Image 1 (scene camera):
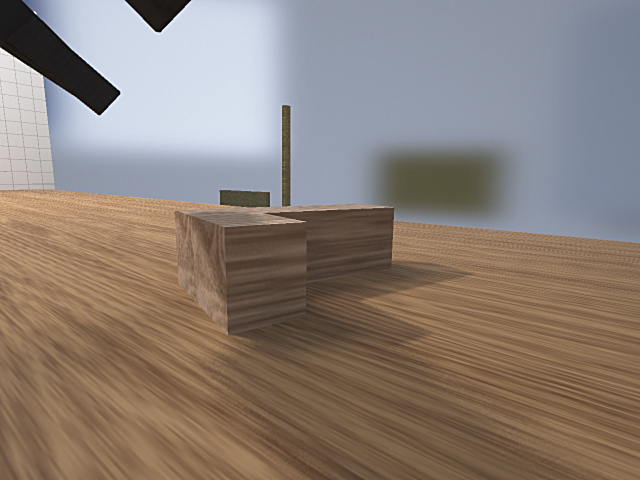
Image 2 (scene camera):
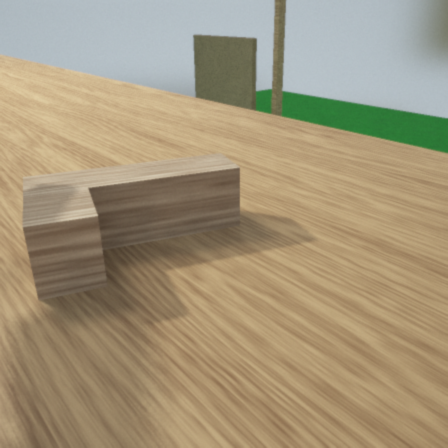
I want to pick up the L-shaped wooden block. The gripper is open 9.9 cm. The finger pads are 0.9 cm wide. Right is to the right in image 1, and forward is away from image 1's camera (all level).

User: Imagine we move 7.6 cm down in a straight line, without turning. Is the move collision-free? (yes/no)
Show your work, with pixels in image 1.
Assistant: Path of the gripper's tip: [132, 75] to [149, 329]
Height above the table: 7.3 cm to -0.3 cm
After 6.9 cm, a finger hits the table at [182, 418].
Answer: no
